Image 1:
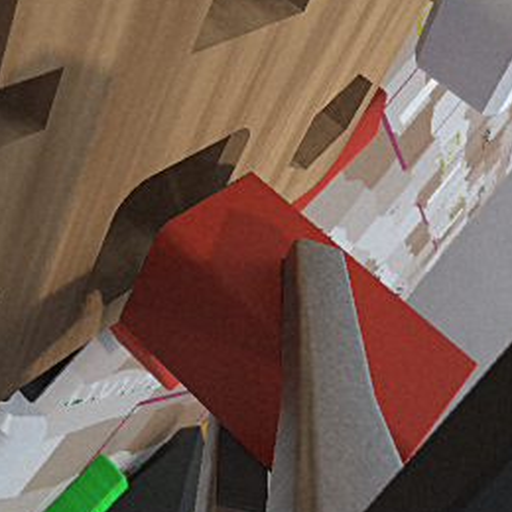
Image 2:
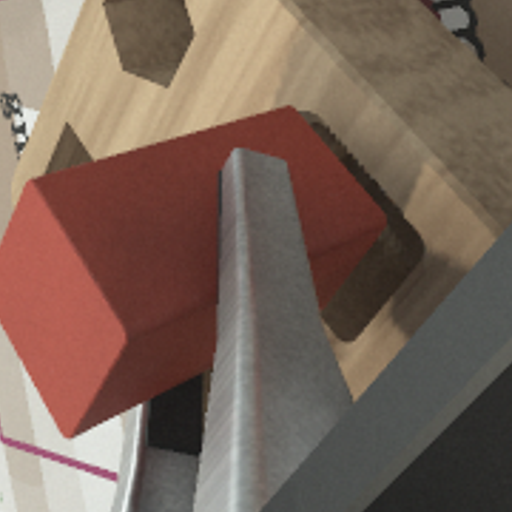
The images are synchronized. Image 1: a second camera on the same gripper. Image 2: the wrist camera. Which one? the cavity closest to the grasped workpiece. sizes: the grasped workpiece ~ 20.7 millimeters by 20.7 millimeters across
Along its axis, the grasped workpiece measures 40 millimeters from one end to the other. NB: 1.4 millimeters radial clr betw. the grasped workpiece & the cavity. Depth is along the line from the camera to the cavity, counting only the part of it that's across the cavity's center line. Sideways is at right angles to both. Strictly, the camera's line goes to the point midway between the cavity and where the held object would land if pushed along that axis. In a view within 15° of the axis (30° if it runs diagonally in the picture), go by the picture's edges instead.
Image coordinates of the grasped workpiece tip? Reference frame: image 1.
(186, 244)
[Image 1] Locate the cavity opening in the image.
(165, 222)
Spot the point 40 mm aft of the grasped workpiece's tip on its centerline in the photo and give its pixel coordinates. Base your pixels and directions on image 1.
(407, 447)
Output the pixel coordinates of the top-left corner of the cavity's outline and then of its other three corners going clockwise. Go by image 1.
(130, 195), (245, 134), (192, 243), (81, 315)
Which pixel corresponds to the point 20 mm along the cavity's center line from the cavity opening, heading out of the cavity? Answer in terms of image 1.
(271, 320)
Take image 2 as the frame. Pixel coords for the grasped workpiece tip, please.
(304, 208)
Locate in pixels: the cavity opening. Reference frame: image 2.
(321, 236)
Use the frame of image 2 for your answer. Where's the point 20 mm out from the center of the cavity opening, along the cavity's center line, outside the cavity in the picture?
(213, 283)
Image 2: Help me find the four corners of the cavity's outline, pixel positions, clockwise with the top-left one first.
(304, 116), (421, 252), (337, 356), (237, 223)
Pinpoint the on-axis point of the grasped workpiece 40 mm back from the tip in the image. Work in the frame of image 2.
(50, 308)
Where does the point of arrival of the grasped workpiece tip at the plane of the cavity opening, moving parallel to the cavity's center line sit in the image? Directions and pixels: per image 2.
(318, 202)
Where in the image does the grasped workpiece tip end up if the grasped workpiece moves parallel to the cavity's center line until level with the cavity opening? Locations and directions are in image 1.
(171, 231)
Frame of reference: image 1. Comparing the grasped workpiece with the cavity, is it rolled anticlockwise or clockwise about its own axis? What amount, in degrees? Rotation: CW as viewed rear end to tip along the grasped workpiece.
0°
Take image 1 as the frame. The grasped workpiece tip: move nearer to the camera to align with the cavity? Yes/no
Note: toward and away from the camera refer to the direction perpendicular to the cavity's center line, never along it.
Yes
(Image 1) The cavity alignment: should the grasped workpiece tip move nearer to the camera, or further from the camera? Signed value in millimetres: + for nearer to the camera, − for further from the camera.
5
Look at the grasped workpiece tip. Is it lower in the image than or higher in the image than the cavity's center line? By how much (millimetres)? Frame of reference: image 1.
0 mm
